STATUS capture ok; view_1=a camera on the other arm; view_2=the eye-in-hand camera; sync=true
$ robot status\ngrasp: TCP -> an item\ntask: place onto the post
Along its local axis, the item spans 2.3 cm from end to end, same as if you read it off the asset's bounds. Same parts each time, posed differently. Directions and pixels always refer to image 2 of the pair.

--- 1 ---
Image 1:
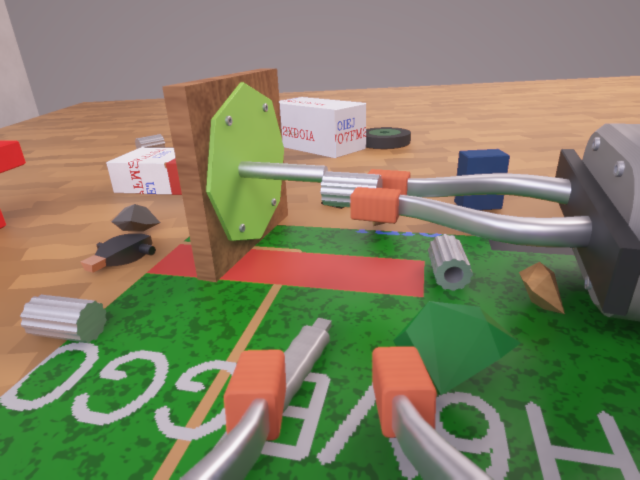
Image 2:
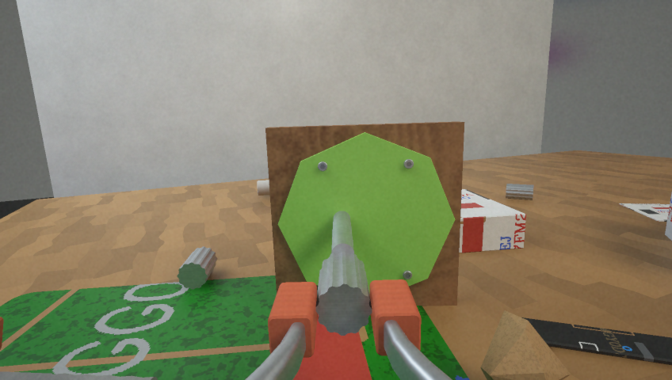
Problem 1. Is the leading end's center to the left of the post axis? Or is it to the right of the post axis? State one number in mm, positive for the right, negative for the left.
0
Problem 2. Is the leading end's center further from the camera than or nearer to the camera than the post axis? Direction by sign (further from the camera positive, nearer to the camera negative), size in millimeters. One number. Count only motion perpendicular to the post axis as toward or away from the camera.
6
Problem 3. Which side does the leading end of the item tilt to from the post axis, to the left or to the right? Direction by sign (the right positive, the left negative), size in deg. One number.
0.0
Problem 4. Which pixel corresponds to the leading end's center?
(342, 272)
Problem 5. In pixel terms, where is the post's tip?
(342, 254)

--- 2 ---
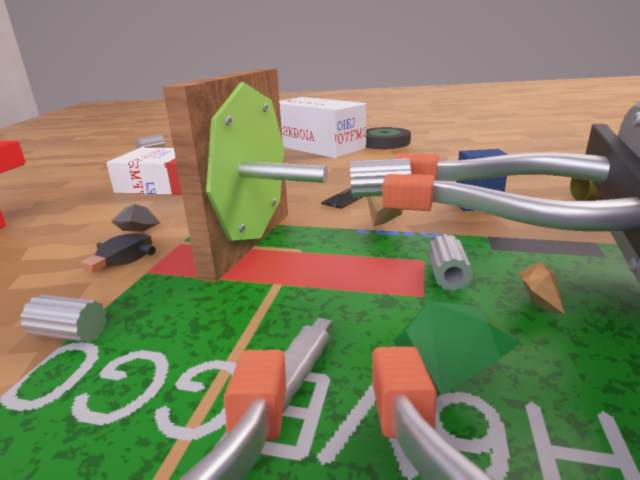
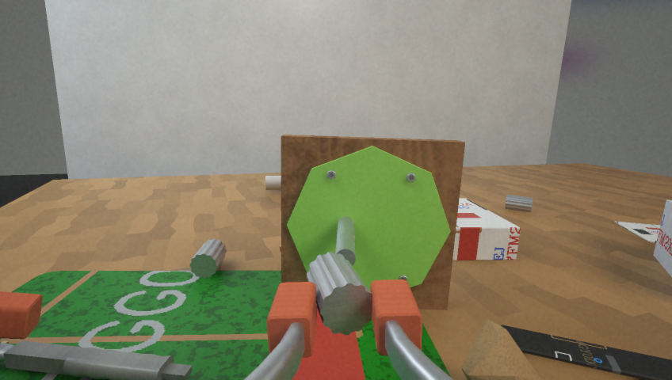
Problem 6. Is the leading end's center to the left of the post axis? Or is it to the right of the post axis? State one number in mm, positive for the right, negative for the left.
-5
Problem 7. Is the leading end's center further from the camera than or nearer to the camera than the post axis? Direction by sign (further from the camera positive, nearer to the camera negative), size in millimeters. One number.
0
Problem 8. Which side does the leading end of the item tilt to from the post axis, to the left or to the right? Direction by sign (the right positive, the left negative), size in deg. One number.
-15.0
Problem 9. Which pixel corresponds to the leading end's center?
(329, 273)
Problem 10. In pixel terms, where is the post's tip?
(345, 258)

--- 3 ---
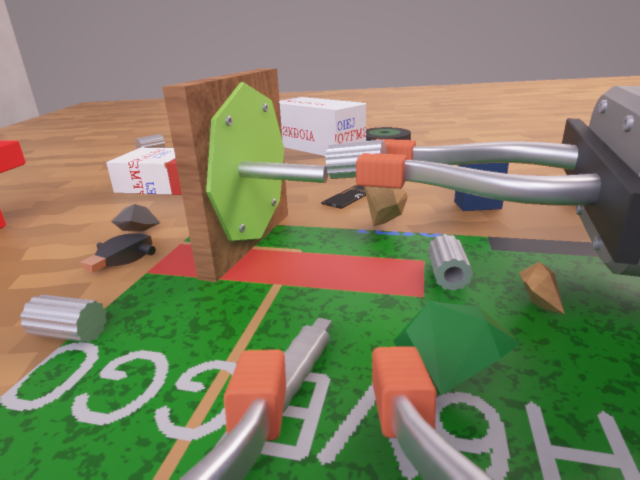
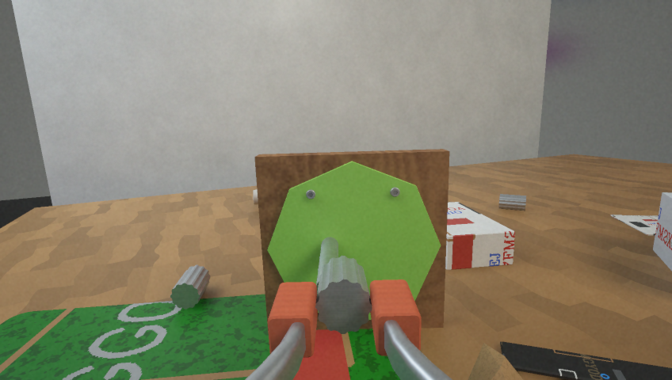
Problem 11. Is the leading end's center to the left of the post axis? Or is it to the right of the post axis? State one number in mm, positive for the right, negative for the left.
5
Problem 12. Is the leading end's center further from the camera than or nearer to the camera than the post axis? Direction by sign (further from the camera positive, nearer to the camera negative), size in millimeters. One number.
-4
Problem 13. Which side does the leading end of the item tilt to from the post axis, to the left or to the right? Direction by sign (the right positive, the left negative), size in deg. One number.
-0.1
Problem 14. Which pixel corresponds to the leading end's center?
(342, 277)
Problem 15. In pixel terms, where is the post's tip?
(327, 288)

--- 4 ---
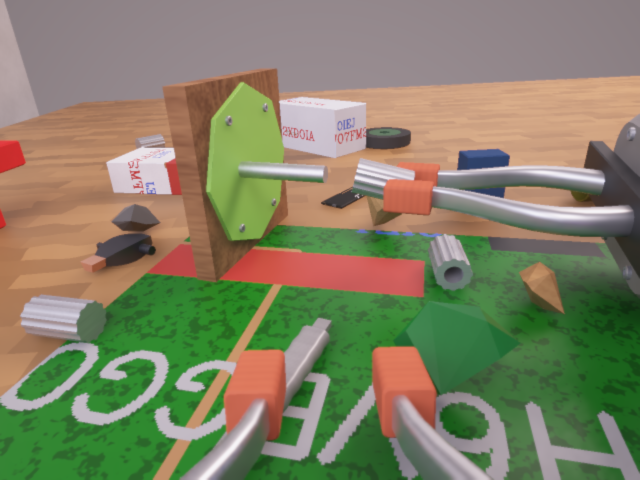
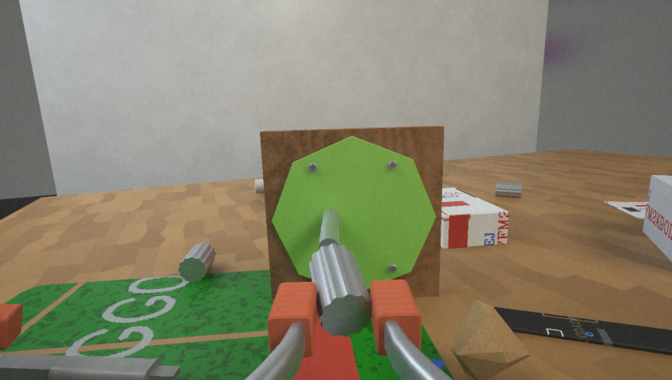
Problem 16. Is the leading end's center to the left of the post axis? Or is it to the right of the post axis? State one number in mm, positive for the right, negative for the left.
1
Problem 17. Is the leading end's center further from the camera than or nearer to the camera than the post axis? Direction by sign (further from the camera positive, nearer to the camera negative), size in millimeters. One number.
0
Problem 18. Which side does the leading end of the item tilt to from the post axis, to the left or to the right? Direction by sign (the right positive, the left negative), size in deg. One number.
-11.5
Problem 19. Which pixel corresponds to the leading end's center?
(332, 262)
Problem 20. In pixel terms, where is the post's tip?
(328, 248)

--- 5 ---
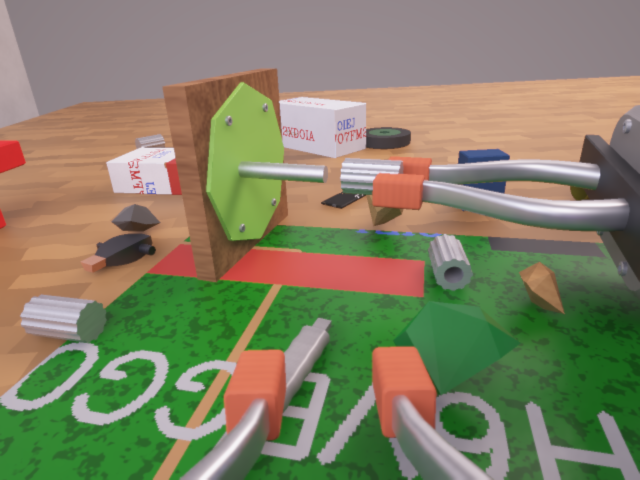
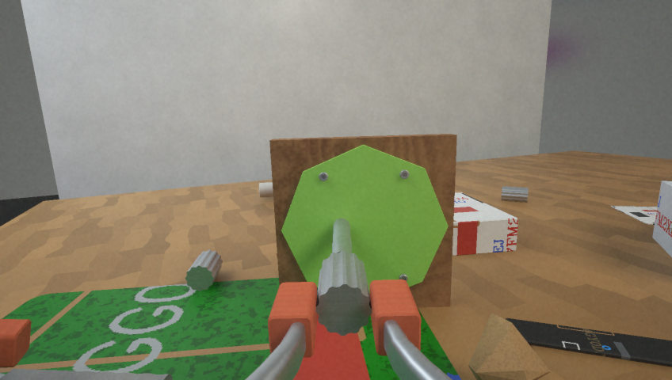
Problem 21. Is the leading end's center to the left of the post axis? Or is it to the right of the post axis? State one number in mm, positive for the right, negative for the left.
0
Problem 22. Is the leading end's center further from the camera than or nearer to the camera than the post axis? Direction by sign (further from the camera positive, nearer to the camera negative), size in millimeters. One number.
0
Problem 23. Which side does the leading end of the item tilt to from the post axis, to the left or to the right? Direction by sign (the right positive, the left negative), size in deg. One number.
0.0
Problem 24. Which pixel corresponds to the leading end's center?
(342, 272)
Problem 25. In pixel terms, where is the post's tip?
(342, 261)
